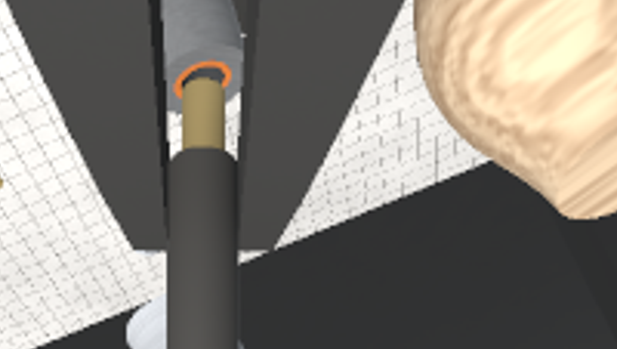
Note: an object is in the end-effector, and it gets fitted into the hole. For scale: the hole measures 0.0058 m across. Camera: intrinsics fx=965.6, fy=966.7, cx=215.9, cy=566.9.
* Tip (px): (203, 86)
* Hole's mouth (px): (202, 81)
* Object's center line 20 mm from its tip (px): (202, 233)
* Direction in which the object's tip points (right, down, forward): [0.00, -0.99, 0.15]
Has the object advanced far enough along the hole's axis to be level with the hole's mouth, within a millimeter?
Yes
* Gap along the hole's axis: 0.7 mm
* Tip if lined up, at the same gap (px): (204, 86)
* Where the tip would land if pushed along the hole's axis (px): (202, 82)
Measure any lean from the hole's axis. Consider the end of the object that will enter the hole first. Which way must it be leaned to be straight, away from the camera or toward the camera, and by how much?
Toward the camera, 2.9°
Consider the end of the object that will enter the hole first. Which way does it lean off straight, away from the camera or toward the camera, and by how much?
Away from the camera, 2.9°
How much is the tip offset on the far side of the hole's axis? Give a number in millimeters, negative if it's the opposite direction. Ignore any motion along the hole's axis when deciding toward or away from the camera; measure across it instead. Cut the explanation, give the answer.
+0.1
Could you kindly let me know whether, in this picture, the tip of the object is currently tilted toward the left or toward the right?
The tip is tilted toward the right.
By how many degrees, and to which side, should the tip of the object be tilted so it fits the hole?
15.4° to the left
